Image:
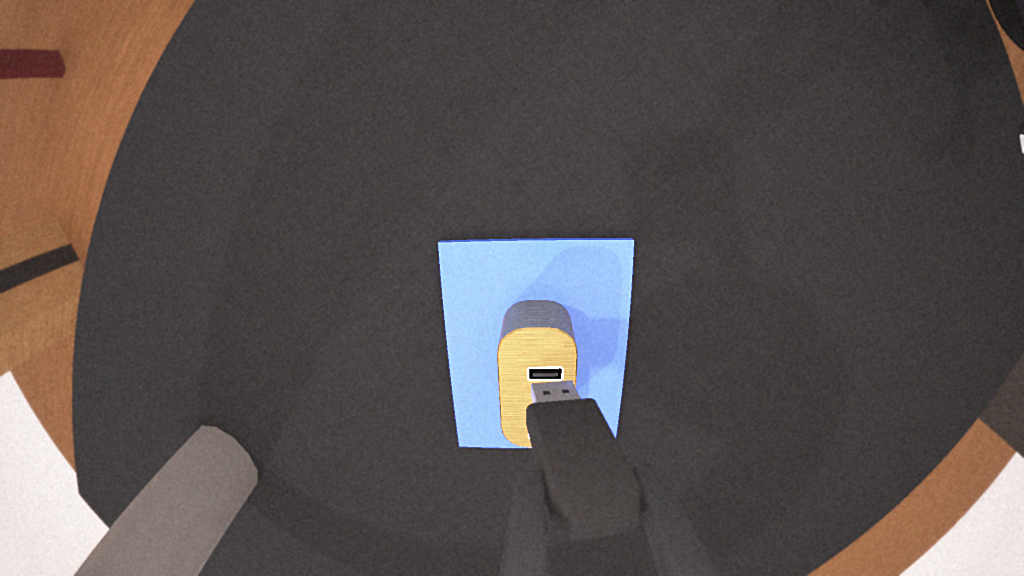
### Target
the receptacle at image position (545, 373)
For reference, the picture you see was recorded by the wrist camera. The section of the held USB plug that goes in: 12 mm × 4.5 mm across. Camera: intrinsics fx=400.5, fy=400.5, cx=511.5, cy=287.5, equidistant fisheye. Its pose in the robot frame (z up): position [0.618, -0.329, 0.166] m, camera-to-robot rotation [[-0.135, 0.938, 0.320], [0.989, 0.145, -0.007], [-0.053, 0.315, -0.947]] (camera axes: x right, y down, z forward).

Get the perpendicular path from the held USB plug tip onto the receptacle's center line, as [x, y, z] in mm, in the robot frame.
[15.9, 1.8, 0.0]

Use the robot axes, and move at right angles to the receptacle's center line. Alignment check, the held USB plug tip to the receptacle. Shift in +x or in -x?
+x

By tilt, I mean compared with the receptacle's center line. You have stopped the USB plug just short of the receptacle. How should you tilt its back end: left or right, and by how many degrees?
Left, 10°

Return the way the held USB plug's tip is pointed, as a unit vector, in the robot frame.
[0.03, -0.17, -0.99]

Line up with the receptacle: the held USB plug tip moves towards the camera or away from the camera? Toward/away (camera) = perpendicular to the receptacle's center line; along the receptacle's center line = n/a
Away

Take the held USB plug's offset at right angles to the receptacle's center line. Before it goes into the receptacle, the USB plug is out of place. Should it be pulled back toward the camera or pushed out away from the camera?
Pushed out

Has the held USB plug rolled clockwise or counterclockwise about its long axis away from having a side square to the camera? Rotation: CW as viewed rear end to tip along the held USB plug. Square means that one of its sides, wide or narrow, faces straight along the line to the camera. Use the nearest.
Clockwise

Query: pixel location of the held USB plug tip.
(551,388)

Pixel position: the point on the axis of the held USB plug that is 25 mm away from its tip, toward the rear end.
(573,443)

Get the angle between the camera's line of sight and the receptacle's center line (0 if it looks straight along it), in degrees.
31

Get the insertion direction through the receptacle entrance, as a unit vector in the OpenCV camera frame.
[0.05, -0.32, 0.95]

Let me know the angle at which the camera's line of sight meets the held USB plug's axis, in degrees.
35

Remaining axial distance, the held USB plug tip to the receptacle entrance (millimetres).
34.9 mm

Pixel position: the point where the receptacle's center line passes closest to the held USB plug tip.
(547,431)

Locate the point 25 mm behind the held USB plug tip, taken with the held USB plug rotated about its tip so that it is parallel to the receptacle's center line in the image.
(554,444)

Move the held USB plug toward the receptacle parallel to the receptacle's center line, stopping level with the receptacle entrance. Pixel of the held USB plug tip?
(548,336)
